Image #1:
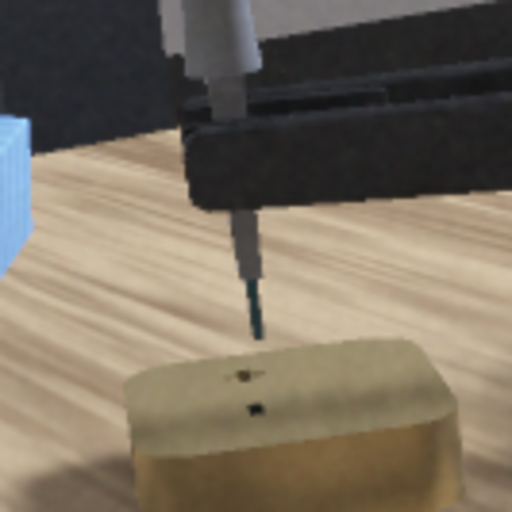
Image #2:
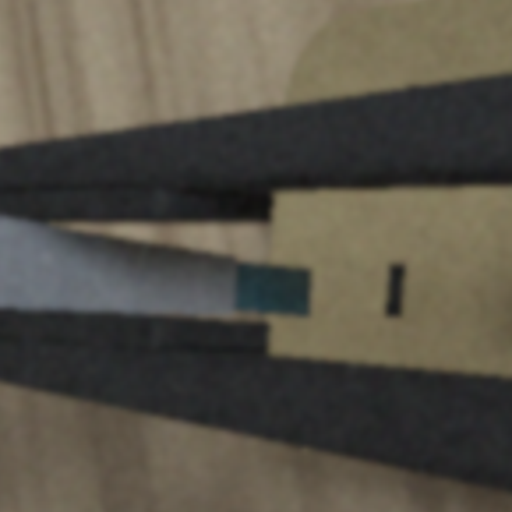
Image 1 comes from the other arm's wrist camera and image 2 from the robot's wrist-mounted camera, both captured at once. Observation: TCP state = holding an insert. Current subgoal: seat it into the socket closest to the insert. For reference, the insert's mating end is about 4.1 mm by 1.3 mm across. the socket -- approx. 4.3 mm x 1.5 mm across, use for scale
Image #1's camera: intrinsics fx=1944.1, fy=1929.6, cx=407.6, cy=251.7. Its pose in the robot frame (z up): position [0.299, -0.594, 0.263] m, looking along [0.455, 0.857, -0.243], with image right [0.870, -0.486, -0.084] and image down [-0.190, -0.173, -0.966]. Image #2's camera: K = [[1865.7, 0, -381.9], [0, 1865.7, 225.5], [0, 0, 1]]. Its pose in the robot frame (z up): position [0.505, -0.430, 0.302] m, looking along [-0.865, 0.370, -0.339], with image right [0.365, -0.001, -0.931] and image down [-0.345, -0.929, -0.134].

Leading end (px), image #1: (258, 334)
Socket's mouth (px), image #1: (256, 409)
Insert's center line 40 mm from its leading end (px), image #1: (217, 21)
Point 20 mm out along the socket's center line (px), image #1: (239, 258)
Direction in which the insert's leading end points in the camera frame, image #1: [0.10, 0.95, 0.29]
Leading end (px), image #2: (306, 292)
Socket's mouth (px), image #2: (395, 290)
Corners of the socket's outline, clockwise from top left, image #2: (390, 265), (404, 265), (399, 315), (386, 315)
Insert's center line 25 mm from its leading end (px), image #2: (41, 267)
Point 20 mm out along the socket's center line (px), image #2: (200, 260)
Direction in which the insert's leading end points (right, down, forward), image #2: [0.94, 0.09, 0.32]
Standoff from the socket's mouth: 10.2 mm
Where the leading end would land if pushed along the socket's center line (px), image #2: (403, 307)
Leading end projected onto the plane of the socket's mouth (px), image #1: (266, 411)
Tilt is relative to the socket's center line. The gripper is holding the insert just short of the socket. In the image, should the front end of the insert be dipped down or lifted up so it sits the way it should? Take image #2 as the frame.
down
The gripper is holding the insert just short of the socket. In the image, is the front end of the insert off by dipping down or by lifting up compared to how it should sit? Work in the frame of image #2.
up
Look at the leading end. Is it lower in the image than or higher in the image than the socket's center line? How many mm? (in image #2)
Lower, 1.3 mm
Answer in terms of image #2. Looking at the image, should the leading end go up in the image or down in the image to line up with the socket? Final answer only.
Up
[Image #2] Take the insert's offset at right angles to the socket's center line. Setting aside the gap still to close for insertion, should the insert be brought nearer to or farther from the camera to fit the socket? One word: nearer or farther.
farther
